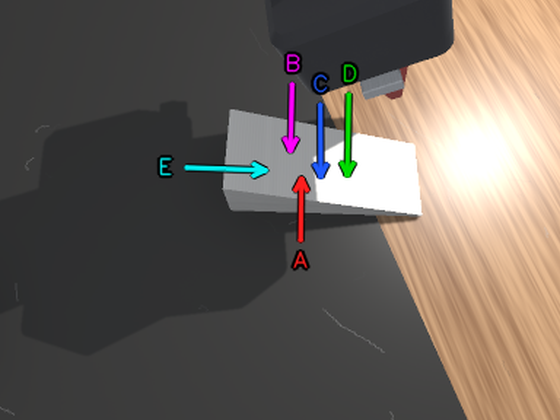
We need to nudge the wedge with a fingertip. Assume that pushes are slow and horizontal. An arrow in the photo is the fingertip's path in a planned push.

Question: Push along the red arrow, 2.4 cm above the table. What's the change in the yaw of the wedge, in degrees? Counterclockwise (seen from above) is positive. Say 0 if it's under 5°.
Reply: 0
